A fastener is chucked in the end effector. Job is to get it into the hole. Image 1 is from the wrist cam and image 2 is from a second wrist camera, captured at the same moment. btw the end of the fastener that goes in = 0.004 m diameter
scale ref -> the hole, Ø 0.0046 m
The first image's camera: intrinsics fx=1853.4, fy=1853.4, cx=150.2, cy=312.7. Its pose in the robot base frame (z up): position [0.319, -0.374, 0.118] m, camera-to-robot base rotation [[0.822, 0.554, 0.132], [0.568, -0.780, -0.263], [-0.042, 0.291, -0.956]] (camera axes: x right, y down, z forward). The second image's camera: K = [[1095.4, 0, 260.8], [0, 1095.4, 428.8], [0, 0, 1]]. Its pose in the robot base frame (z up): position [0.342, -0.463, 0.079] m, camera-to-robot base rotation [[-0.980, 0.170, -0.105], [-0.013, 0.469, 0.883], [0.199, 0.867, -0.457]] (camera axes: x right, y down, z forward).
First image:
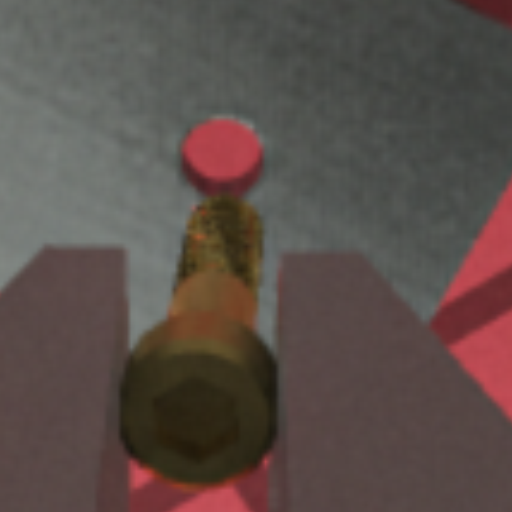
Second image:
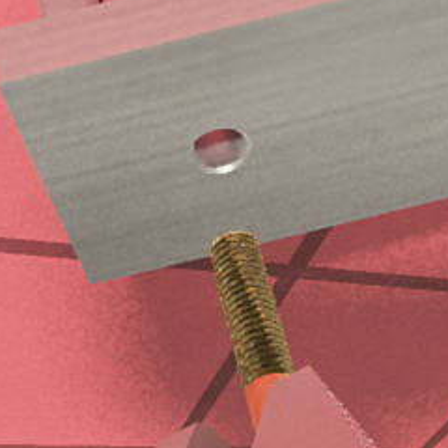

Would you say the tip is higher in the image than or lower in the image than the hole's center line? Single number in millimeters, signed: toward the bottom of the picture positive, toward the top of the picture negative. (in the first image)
1
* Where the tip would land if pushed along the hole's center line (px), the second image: [209, 145]
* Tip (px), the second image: [233, 246]

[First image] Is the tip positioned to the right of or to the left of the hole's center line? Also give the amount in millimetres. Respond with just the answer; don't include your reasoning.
0 mm
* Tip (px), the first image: [225, 230]
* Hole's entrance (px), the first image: [222, 161]
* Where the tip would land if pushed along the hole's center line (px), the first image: [226, 183]
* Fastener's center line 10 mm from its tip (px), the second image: [261, 350]
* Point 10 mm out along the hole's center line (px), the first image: [221, 203]
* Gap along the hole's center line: 11 mm
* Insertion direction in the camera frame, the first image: [0.04, -0.29, 0.96]

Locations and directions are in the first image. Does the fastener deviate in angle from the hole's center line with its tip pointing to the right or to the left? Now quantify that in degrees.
2° right

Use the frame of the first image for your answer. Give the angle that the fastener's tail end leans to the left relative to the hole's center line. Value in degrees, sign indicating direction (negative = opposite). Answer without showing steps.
2
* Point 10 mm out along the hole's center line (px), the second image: [243, 246]

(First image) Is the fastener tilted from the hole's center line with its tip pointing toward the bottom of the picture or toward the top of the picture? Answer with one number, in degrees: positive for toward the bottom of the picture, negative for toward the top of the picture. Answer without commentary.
-1

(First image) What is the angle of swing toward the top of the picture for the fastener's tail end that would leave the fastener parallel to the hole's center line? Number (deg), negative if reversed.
1
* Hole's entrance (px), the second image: [220, 151]
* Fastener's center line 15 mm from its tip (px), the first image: [211, 324]

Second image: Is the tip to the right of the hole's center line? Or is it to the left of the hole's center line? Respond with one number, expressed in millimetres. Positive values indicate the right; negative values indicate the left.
-1

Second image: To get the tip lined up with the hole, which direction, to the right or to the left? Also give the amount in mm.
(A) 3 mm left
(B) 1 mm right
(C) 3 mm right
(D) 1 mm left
B
